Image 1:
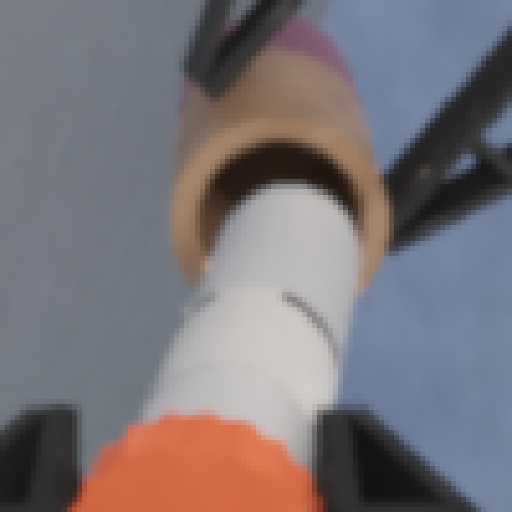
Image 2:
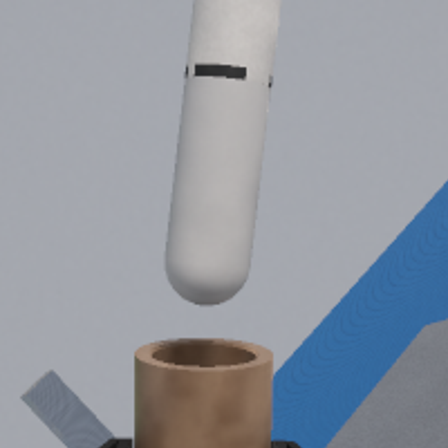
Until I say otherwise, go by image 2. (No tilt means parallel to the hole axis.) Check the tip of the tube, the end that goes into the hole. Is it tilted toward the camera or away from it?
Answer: Toward the camera
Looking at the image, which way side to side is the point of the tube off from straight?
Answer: Left
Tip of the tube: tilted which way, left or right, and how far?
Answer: 6° to the left
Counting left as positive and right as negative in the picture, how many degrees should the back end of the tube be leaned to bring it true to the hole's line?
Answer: 6°
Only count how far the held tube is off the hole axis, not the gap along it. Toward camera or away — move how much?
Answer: 2 mm away from the camera.
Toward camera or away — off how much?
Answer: 2 mm toward the camera.
